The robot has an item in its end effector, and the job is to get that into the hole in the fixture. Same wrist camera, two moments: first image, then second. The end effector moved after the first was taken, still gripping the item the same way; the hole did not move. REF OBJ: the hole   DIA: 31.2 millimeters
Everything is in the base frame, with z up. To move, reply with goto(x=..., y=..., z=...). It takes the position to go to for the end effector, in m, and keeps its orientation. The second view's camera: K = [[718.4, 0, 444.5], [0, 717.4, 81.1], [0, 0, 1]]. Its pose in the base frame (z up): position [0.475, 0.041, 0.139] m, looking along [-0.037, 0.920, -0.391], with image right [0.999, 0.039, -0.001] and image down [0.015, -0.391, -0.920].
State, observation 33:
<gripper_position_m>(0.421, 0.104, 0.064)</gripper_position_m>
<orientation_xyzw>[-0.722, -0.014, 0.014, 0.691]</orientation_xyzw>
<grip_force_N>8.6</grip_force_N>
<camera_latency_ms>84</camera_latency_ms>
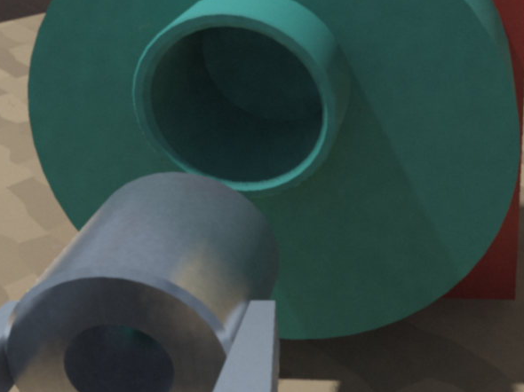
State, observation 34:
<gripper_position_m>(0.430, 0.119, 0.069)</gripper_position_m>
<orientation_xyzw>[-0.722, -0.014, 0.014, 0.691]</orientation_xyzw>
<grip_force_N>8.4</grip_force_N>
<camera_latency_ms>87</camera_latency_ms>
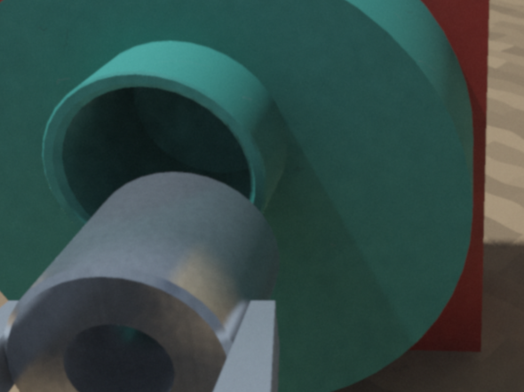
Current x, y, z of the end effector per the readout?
(0.430, 0.119, 0.069)
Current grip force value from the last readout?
8.4 N
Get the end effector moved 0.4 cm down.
goto(x=0.430, y=0.119, z=0.065)
